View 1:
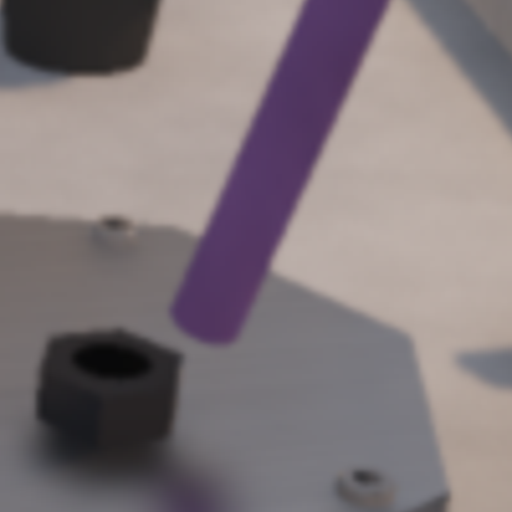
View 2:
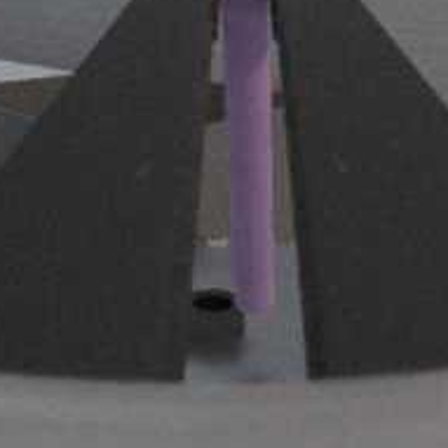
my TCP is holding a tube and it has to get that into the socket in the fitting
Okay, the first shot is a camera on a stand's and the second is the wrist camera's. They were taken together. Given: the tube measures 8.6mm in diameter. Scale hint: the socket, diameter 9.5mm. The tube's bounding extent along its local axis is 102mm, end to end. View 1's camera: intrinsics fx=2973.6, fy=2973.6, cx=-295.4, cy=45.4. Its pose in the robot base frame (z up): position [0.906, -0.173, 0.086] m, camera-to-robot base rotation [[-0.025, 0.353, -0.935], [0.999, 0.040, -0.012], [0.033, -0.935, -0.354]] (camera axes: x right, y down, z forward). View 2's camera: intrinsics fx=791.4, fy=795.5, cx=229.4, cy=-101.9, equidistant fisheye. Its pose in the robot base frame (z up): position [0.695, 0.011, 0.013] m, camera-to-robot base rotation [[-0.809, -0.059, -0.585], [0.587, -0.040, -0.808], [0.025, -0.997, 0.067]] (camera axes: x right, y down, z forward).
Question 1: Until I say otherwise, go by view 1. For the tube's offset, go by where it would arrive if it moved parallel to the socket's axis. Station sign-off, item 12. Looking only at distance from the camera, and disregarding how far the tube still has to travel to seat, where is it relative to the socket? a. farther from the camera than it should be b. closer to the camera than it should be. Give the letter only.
a
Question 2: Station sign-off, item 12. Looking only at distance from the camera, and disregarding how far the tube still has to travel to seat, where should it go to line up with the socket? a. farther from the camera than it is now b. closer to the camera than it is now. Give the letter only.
b
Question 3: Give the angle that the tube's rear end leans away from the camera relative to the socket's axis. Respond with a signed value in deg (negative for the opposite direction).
-11
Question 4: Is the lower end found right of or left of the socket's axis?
right
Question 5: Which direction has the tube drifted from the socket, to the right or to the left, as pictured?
It has drifted to the right.
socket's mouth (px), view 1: (111, 361)
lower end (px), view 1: (204, 321)
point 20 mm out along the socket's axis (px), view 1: (126, 203)
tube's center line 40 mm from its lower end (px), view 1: (326, 46)
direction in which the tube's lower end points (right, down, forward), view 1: [-0.24, 0.80, 0.55]
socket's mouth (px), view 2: (212, 303)
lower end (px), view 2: (253, 300)
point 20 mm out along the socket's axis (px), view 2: (214, 224)
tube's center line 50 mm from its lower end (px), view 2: (248, 108)
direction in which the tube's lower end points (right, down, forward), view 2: [0.04, 0.97, 0.24]
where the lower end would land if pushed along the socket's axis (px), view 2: (253, 316)
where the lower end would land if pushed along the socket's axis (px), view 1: (201, 352)
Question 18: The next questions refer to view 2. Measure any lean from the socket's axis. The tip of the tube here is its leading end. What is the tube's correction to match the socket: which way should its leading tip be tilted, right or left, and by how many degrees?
Left, 3 degrees
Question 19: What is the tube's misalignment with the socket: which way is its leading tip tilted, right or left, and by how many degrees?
Right, 3 degrees
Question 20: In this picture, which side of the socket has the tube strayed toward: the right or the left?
It has strayed toward the right.
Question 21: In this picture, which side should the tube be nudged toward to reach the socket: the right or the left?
It should be nudged toward the left.
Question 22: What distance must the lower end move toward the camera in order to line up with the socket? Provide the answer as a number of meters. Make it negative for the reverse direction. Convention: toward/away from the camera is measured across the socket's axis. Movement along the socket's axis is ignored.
-0.0067
